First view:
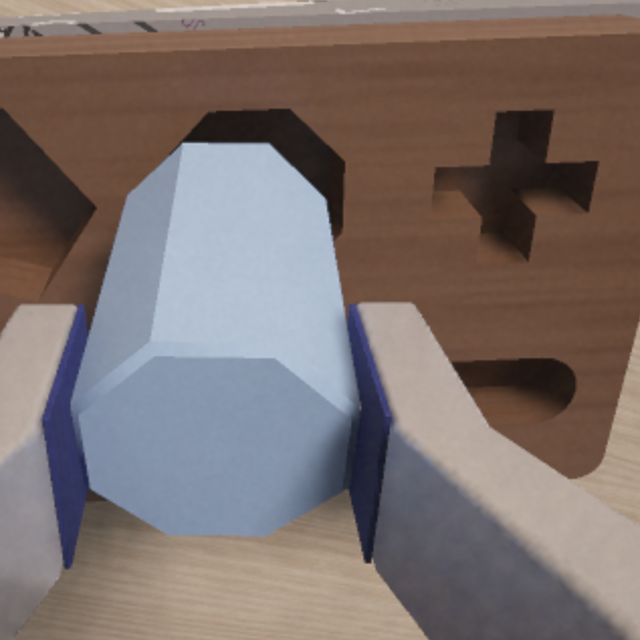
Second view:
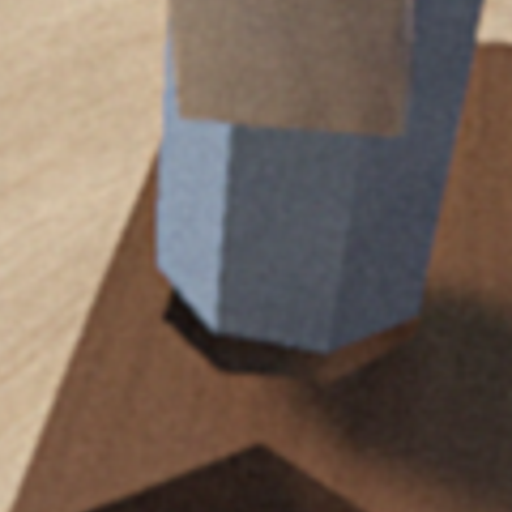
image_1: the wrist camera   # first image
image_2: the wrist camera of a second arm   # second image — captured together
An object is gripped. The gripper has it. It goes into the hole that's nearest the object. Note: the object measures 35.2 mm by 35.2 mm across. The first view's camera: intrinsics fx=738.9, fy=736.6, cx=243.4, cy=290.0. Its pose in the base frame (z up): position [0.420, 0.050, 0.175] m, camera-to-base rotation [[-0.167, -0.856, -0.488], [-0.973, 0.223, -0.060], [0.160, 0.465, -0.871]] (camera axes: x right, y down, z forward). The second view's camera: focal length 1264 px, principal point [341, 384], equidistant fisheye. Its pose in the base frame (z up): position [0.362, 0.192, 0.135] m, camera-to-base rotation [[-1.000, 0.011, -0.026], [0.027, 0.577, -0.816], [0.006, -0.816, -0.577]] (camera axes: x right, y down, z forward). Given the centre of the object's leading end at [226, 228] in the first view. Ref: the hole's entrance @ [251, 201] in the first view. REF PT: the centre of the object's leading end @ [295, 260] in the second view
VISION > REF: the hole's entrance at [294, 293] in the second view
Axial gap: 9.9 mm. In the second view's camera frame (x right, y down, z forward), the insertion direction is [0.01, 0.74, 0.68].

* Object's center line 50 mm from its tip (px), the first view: [217, 428]
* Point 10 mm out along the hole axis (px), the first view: [253, 221]
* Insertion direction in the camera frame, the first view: [-0.03, -0.47, 0.88]
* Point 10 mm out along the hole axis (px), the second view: [291, 237]
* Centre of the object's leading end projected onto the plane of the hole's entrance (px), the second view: [297, 316]
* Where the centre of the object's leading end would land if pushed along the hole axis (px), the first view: [225, 208]

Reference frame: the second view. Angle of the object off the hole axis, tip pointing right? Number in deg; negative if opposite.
-7

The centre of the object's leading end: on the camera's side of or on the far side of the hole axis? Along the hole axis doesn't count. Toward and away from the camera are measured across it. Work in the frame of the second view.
Camera's side

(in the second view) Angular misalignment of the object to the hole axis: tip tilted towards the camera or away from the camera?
Away

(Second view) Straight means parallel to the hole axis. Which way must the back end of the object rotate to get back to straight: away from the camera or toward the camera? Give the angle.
Away from the camera, 4°
